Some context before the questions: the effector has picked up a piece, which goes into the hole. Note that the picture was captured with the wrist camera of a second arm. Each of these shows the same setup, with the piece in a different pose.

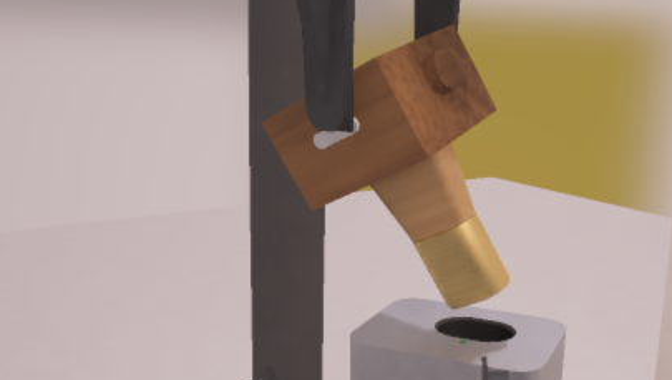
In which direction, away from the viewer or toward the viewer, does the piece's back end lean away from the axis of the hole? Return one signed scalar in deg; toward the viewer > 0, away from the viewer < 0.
0
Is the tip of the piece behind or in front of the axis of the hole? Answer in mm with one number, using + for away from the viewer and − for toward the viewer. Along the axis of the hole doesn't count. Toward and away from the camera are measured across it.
-3
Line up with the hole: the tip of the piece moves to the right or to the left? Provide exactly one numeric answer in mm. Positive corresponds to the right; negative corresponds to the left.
-1
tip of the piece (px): (479, 293)
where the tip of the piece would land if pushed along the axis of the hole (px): (477, 331)
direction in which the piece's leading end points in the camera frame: [0.46, 0.87, 0.21]

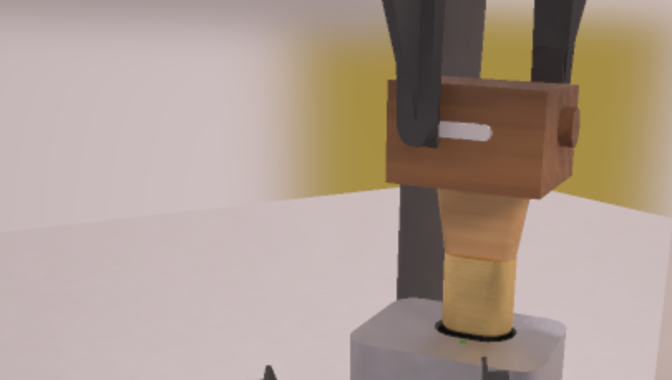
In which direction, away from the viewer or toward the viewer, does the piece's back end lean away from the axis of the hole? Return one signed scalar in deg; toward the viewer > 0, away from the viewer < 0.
0
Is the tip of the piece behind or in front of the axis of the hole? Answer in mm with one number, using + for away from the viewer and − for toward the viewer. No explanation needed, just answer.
0
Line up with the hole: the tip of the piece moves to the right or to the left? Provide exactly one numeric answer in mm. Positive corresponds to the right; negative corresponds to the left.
0
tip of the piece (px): (477, 325)
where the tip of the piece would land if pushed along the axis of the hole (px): (476, 329)
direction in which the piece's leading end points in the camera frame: [-0.05, 0.97, 0.24]

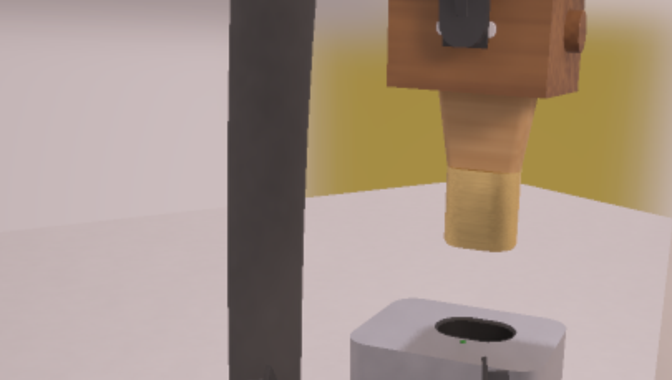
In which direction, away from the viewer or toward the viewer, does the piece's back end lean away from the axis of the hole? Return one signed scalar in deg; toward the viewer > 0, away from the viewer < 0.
0
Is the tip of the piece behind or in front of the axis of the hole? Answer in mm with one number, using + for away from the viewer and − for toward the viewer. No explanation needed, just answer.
0
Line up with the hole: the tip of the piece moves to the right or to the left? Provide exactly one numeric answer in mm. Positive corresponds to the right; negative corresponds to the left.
0
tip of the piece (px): (480, 244)
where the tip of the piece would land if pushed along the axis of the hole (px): (475, 328)
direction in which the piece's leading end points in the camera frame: [-0.05, 0.97, 0.24]

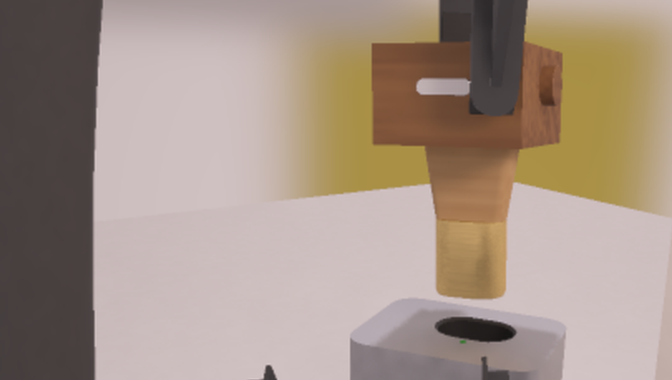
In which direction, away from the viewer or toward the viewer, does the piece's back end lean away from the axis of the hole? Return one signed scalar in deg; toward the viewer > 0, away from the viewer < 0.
-5
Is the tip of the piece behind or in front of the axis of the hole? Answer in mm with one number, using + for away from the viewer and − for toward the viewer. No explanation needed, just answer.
3
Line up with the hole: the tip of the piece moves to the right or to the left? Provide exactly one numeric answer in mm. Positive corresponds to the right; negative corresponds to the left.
2
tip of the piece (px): (470, 293)
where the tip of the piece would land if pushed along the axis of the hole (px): (468, 325)
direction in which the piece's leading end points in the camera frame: [-0.01, 0.99, 0.16]

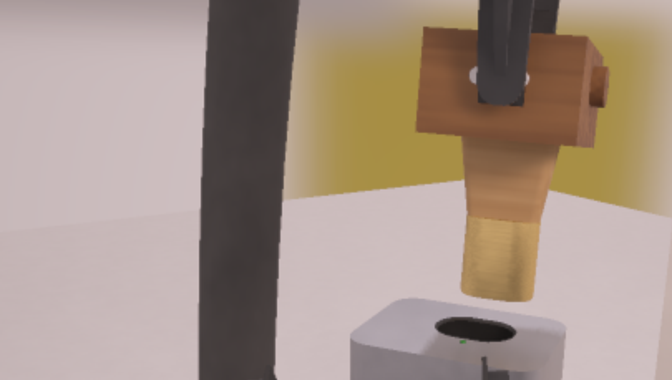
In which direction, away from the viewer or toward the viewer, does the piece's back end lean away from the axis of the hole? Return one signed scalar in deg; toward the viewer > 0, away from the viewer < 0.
-7
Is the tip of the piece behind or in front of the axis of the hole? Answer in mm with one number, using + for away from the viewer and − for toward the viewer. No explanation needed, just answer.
-6
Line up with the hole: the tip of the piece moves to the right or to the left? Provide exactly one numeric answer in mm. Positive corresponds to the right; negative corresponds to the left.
-6
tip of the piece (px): (496, 295)
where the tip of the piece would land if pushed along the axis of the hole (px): (494, 336)
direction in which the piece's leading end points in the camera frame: [-0.09, 0.99, 0.12]

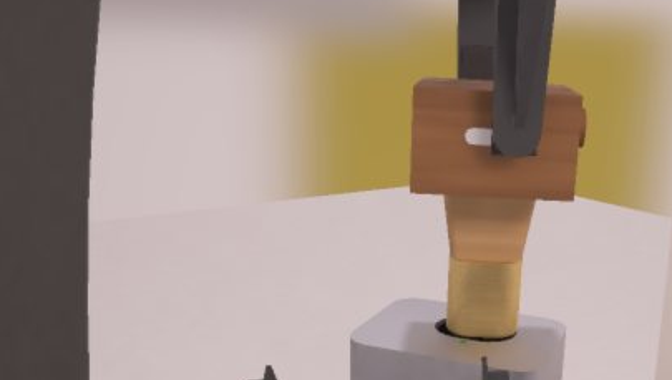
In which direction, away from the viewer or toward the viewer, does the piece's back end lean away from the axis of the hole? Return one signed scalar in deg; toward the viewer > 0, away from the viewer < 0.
1
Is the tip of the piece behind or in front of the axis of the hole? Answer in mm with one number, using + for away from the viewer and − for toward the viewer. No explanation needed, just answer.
-1
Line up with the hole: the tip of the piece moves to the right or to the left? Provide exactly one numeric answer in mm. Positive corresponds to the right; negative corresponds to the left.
-2
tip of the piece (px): (481, 328)
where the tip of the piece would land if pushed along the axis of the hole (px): (481, 329)
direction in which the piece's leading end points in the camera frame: [-0.06, 0.97, 0.25]

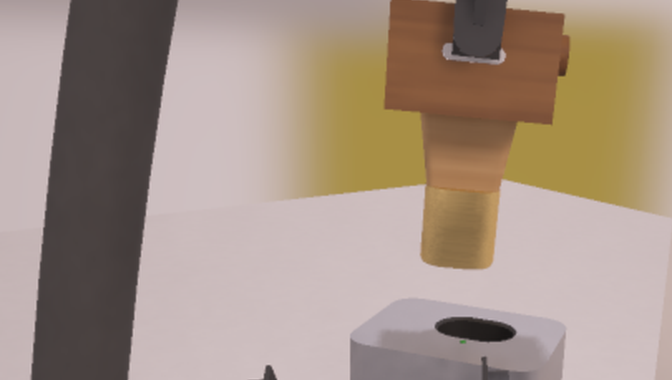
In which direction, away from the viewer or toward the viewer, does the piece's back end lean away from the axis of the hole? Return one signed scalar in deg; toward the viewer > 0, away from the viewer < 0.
1
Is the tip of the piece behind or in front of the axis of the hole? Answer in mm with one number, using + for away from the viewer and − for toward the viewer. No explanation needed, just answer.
-1
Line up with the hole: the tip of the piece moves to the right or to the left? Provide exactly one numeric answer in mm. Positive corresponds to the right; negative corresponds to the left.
7
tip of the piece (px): (456, 261)
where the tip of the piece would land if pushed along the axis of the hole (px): (453, 328)
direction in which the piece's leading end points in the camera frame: [-0.09, 0.96, 0.25]

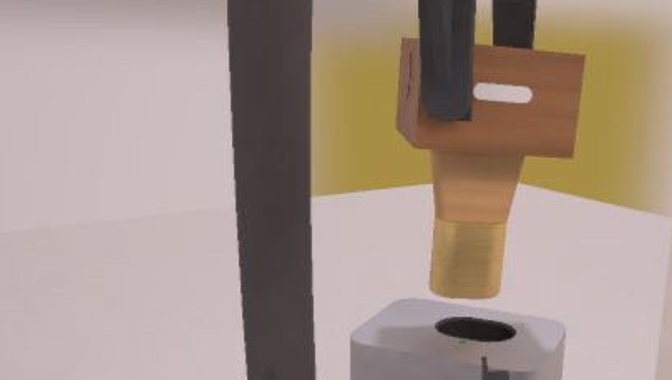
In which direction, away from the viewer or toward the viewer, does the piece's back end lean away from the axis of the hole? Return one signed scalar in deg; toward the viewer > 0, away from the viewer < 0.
-1
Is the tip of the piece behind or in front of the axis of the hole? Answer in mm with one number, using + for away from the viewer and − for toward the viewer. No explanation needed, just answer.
2
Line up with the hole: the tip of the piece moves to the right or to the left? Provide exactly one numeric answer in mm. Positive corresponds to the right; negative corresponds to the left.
4
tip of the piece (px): (464, 291)
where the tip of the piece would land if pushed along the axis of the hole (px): (462, 326)
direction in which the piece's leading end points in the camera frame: [-0.10, 0.97, 0.23]
